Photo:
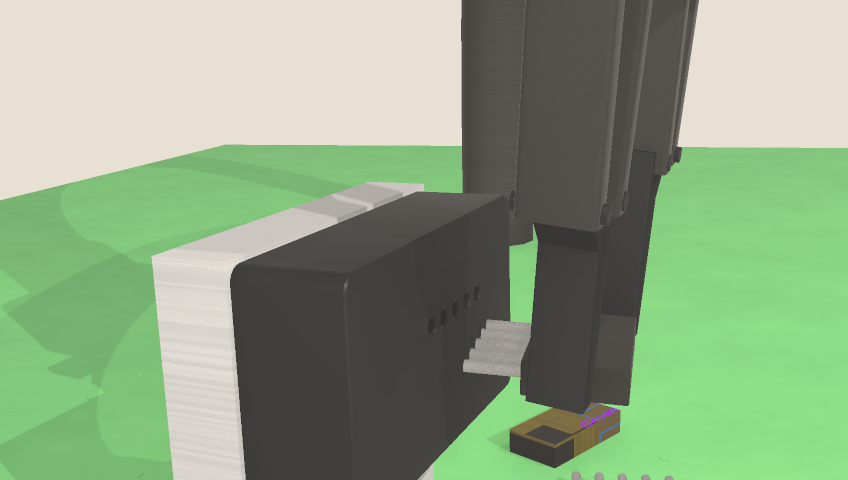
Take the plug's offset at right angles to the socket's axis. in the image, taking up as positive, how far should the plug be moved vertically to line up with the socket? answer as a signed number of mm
+9 mm
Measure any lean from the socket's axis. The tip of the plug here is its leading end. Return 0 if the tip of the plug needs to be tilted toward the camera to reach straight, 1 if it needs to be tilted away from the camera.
1
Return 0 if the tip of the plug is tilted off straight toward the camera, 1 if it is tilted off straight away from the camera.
0
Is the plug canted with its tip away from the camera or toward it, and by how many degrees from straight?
Tip toward the camera, 10°
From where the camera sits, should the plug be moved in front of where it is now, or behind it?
in front
